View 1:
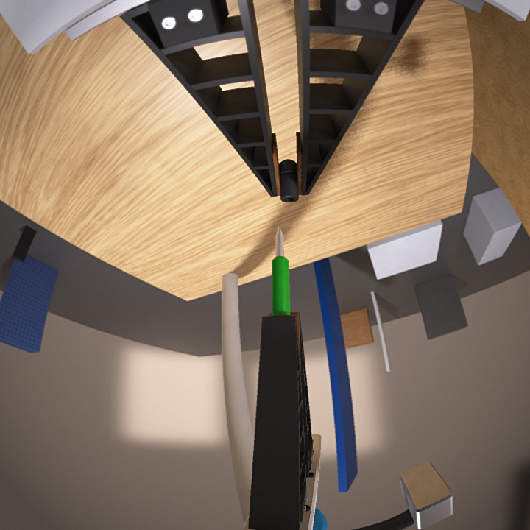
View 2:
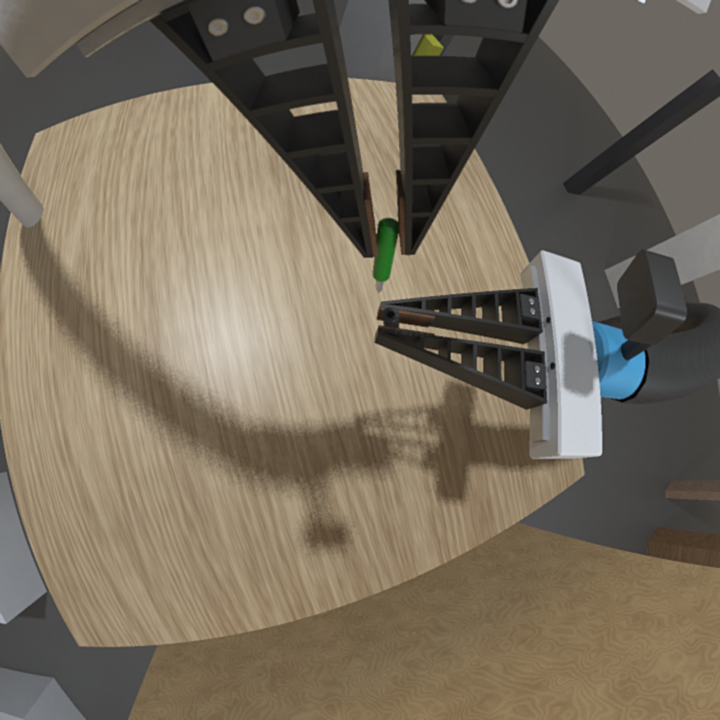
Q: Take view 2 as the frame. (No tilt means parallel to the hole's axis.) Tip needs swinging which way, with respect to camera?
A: Toward the camera.
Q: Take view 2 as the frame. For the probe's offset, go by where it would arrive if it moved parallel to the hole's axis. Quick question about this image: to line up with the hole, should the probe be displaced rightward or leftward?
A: It should be displaced rightward.
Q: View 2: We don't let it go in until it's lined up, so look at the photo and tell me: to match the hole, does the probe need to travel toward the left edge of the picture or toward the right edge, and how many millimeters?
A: Toward the right edge, 5.4 mm
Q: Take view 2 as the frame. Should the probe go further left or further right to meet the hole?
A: right
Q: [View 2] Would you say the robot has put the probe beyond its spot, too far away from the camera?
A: Yes
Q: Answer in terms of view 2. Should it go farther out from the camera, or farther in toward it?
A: Farther in toward the camera, 7.8 mm.
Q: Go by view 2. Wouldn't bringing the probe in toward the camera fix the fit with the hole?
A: Yes
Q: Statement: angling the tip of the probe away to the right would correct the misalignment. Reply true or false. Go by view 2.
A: true
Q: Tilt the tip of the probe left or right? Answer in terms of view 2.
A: Right
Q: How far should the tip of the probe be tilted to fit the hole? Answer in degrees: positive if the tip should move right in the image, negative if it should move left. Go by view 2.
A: +8°
